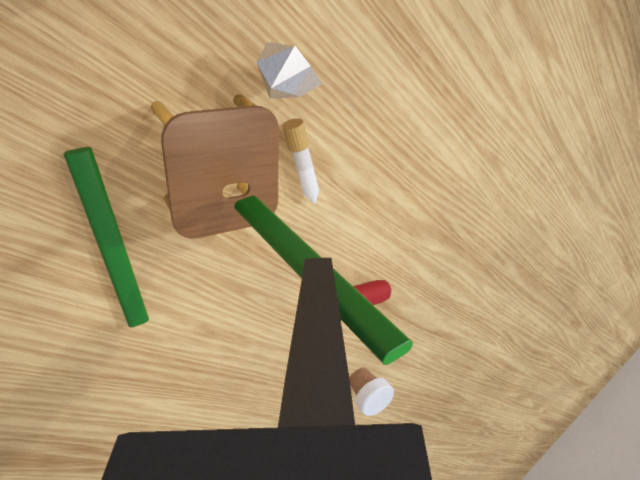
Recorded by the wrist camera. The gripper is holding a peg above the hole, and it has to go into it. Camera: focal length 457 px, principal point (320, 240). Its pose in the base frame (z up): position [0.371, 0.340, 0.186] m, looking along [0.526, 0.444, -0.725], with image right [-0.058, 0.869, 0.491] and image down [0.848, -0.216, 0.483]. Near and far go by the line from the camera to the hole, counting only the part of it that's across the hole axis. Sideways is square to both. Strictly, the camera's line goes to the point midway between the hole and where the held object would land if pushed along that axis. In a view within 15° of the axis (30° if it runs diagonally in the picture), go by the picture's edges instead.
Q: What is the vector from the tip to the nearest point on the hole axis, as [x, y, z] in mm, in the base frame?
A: [-1.3, -0.4, 0.0]
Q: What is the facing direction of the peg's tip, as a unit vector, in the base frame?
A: [-0.01, -0.06, -1.00]
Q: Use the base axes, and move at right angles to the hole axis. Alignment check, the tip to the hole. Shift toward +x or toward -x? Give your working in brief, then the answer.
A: Move to the right ≈ 0.4 mm, along [-0.57, 0.82, 0.00]
Move further from the camera ≈ -1.3 mm, along [0.82, 0.57, 0.00]
x: 0.4 × -0.57 + -1.3 × 0.82 = -1.3 mm
So: -x
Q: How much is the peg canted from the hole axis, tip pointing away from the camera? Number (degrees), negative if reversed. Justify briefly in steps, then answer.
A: If it were straight, the peg would be seen about 34° from end-on
It's seen about 36° from end-on
Its back end leans 36 - 34 = 2° further from the camera, so its tip points nearer to the camera
So: -2
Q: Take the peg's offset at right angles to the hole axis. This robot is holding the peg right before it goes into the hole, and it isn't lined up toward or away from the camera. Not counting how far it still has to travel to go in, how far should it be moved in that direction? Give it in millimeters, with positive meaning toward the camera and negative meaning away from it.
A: +1.3 mm
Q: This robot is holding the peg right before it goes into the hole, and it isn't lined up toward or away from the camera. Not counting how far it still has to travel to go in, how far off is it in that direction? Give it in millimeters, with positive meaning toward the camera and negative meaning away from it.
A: -1.3 mm
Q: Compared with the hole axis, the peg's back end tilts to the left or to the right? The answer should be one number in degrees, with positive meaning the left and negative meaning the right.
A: -3
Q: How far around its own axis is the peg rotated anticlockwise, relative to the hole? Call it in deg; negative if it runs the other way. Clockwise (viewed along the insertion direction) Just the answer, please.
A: 8
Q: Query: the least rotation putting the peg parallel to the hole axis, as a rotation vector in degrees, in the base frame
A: [3, -1, 0]
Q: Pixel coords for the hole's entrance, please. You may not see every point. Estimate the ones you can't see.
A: (236, 190)
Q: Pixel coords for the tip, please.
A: (245, 203)
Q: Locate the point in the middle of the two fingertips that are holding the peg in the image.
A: (319, 276)
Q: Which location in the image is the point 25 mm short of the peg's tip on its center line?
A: (276, 233)
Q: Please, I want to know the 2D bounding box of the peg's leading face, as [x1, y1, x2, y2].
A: [233, 195, 257, 210]
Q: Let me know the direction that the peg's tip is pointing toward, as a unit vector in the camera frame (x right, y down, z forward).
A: [-0.54, -0.48, 0.69]
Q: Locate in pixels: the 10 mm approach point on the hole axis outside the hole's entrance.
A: (245, 201)
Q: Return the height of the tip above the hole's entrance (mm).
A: 8.8
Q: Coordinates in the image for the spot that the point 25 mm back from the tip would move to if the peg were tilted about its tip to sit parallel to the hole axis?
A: (272, 233)
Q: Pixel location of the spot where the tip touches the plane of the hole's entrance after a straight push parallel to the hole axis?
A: (237, 193)
